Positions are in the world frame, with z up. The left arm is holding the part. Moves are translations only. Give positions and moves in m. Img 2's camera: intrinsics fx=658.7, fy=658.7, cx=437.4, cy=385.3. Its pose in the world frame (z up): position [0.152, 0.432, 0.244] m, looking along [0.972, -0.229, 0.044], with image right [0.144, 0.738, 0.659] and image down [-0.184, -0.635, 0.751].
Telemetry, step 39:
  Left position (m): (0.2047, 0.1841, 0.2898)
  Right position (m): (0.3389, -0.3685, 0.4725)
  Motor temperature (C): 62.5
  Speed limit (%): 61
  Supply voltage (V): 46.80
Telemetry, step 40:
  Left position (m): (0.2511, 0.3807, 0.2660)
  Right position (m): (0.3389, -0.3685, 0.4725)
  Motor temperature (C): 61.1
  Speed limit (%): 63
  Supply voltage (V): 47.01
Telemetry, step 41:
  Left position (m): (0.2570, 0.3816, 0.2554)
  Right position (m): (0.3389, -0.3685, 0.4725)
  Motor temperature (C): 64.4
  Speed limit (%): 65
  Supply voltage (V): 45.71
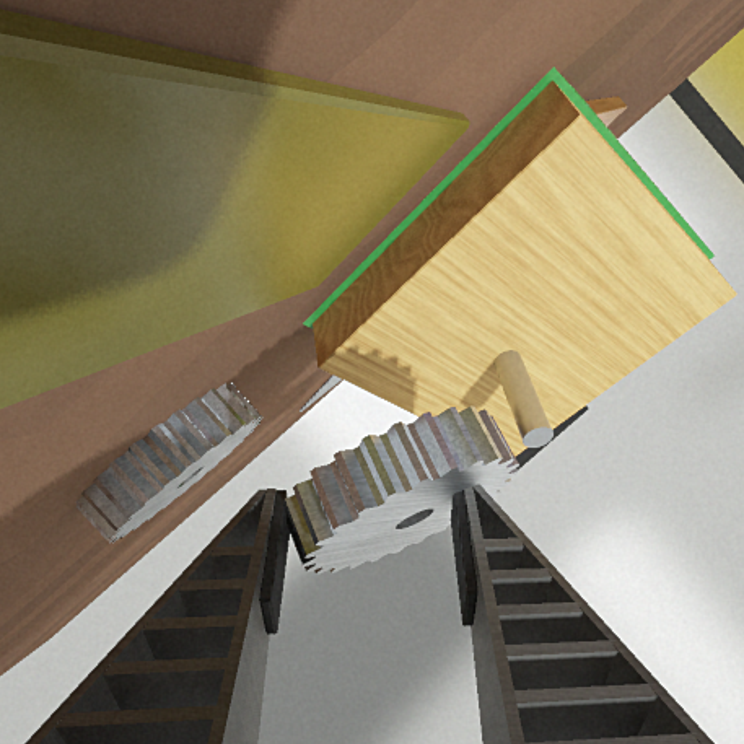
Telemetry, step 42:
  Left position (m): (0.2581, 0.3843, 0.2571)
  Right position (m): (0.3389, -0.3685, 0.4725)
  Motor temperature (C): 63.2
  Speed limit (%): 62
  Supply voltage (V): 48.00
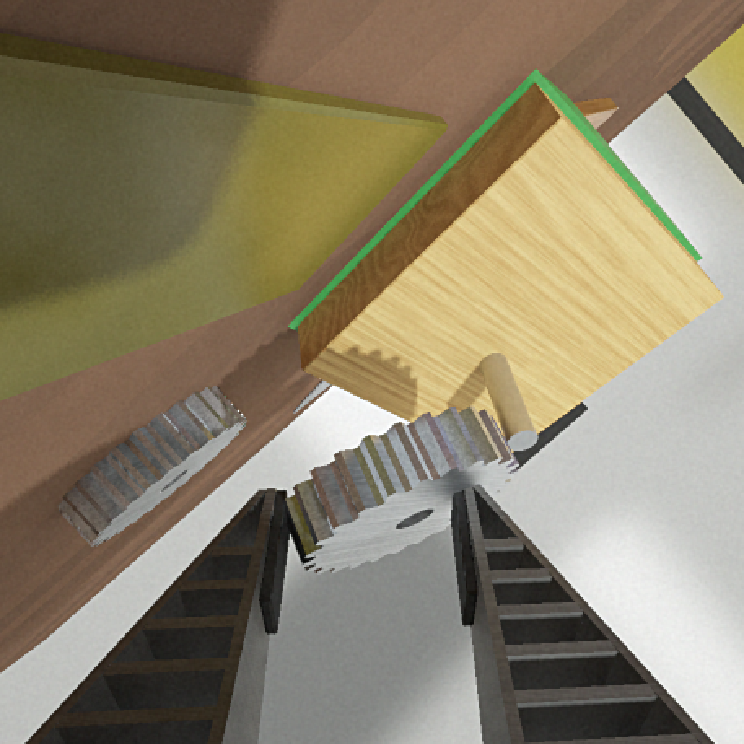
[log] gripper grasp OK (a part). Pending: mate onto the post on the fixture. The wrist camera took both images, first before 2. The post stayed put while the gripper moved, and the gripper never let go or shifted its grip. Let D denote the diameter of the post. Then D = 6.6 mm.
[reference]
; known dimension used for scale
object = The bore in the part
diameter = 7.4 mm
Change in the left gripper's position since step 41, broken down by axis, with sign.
(0.0011, 0.0027, 0.0017)

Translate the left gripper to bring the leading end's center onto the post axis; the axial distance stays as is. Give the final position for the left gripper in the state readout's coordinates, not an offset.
(0.2728, 0.4001, 0.2780)

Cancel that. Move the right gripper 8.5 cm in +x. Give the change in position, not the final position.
(0.0850, 0.0000, 0.0000)
